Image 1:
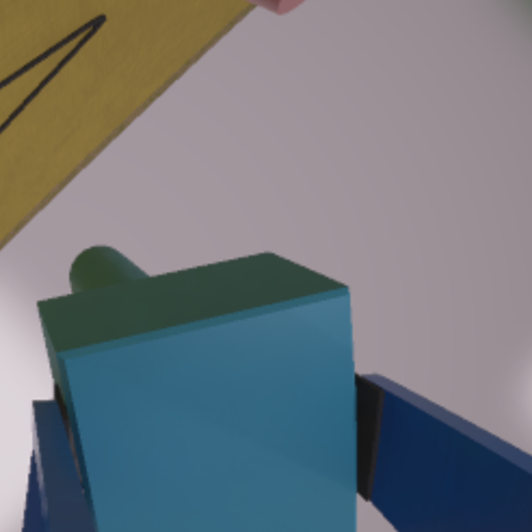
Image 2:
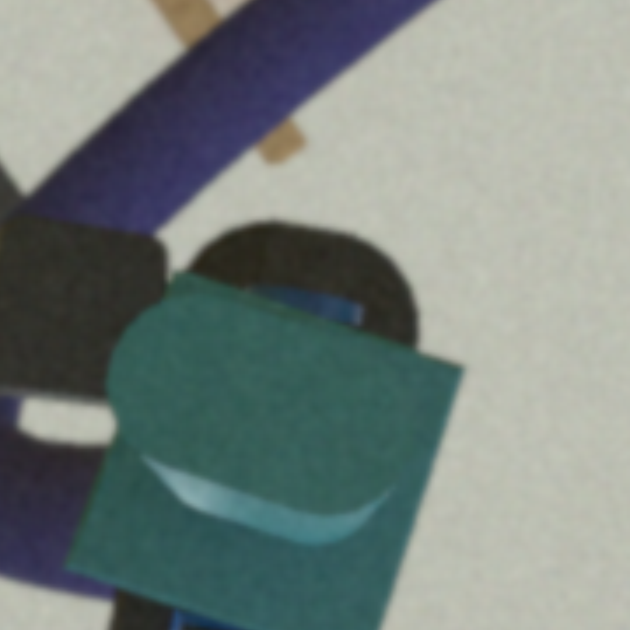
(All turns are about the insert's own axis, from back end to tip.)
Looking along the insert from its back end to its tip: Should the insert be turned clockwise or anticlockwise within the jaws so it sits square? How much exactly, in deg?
clockwise, 9 degrees
